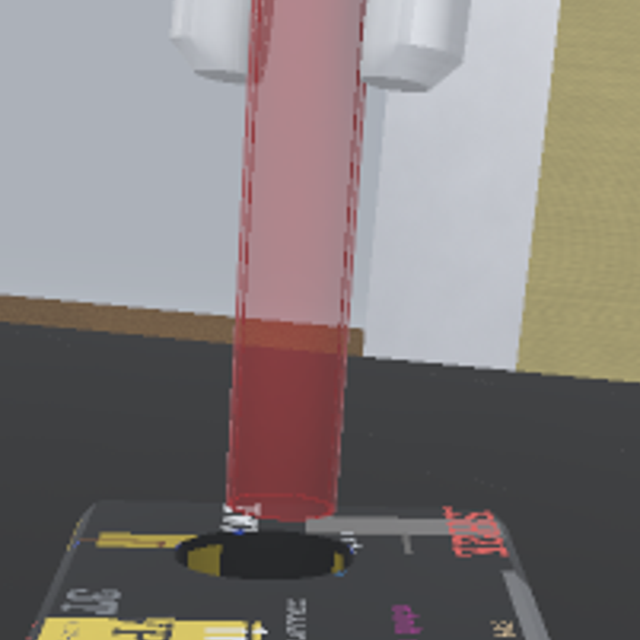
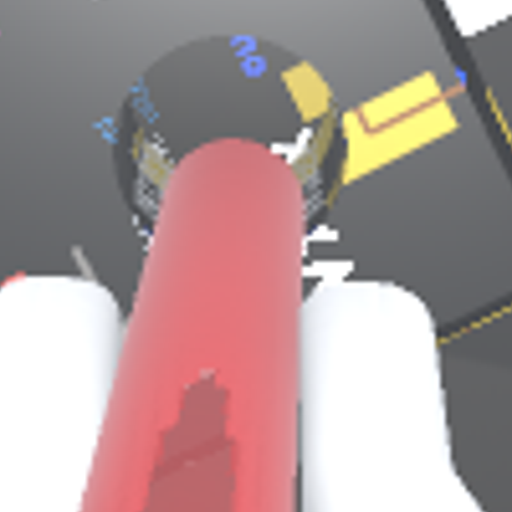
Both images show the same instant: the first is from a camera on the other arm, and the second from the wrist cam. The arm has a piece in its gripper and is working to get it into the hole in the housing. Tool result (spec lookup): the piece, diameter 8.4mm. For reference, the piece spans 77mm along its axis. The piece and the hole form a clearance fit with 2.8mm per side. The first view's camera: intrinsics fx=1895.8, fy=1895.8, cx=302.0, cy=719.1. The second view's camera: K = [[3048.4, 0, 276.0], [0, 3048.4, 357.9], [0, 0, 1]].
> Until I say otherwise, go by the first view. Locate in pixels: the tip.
[280, 506]
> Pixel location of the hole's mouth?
[264, 553]
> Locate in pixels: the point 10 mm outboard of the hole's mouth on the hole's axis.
[266, 422]
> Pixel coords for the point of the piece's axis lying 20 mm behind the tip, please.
[297, 238]
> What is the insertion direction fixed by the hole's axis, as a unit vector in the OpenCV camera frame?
[-0.02, 0.94, 0.35]
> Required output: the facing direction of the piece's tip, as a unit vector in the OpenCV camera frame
[-0.06, 0.94, 0.35]
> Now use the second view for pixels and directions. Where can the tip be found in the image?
[233, 209]
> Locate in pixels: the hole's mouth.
[230, 151]
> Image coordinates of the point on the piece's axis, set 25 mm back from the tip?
[219, 305]
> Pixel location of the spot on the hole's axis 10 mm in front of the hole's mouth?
[230, 179]
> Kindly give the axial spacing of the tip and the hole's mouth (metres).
0.0030 m
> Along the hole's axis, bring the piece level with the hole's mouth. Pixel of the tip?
[233, 200]
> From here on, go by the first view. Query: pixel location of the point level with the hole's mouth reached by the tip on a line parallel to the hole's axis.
[280, 544]
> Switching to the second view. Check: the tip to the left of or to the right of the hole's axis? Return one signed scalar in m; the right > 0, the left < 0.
+0.0002
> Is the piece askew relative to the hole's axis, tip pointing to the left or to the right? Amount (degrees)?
Right, 2°
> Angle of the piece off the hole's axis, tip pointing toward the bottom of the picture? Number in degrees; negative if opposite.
-1
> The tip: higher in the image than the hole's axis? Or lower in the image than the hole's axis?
Lower
